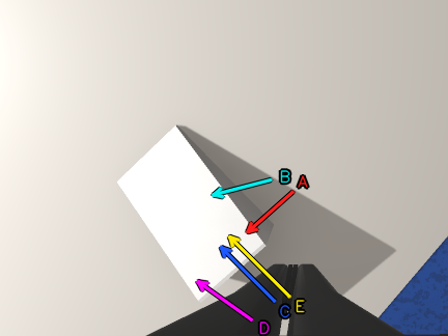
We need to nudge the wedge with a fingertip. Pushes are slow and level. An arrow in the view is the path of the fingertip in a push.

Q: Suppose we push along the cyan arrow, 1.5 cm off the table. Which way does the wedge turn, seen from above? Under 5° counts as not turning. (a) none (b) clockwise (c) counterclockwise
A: c
